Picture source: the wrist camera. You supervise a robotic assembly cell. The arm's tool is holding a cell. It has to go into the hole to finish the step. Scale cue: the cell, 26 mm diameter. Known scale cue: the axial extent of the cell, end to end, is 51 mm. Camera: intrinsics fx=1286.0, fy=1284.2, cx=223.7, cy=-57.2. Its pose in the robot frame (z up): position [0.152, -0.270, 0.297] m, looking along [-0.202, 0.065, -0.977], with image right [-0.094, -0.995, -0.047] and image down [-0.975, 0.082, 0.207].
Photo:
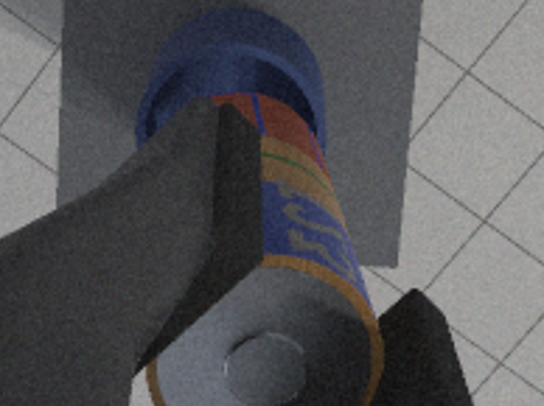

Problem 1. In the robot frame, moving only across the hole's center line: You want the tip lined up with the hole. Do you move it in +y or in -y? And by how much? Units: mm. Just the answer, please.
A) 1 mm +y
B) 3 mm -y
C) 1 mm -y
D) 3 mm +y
A
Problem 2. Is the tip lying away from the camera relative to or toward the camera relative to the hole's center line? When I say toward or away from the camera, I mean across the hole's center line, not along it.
Away
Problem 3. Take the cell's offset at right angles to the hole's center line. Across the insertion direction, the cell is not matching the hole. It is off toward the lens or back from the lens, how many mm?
Back from the lens, 2 mm.
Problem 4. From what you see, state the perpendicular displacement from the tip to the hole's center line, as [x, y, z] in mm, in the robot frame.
[2.2, 0.8, 0.0]
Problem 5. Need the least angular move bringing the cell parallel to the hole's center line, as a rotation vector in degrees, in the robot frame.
[-6, 3, 0]
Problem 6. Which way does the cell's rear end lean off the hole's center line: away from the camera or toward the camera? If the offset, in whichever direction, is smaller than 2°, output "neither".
neither
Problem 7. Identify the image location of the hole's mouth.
(230, 135)
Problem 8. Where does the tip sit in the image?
(234, 173)
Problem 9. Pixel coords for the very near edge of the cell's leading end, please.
(244, 90)
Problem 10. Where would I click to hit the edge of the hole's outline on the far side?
(222, 215)
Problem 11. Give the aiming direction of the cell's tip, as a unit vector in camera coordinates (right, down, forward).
[-0.06, -0.24, 0.97]
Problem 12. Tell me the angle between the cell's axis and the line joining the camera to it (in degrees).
24.4°
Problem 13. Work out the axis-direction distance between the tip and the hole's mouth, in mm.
10 mm
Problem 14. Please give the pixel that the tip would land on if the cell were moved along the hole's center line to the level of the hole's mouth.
(237, 148)
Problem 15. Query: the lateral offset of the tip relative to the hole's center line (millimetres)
2 mm
